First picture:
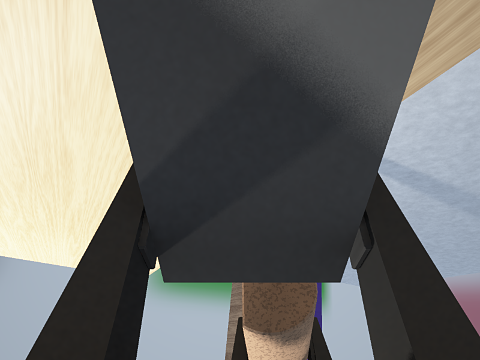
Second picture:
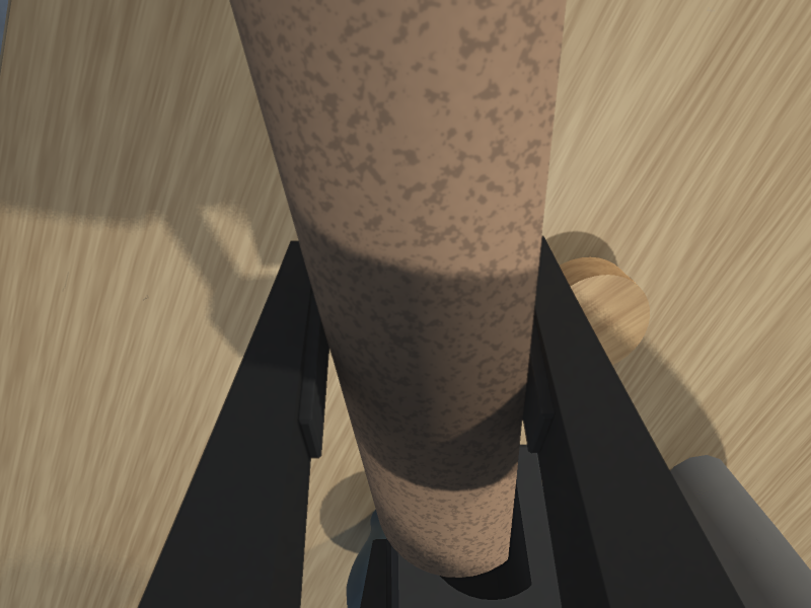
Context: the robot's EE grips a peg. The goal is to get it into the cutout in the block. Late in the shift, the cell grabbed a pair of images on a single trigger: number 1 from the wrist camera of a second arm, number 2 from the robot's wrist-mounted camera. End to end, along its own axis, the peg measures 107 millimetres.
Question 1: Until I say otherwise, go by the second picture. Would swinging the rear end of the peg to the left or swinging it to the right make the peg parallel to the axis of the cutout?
right
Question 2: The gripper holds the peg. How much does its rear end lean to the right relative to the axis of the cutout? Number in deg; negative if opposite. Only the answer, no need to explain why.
-6
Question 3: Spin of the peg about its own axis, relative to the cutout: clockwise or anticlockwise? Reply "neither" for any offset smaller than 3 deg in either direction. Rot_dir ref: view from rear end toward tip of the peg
neither
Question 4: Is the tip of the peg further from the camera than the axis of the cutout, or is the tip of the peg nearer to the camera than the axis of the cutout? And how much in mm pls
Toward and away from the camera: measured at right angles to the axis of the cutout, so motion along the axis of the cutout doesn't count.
6.1 mm nearer
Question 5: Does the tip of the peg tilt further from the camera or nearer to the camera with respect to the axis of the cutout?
nearer
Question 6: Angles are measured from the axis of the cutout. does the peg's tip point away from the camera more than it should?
no
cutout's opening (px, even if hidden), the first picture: (239, 216)
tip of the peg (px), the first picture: (268, 286)
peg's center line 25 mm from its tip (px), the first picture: (270, 319)
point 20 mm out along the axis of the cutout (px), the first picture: (239, 260)
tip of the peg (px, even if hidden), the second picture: (454, 496)
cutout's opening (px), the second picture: (485, 528)
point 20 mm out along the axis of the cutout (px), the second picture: (495, 496)
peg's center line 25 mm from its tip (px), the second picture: (450, 427)
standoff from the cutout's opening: 28.8 mm
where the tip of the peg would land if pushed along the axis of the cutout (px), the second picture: (447, 544)
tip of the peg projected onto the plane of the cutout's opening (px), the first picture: (274, 225)
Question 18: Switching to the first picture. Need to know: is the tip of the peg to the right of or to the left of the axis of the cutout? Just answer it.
right
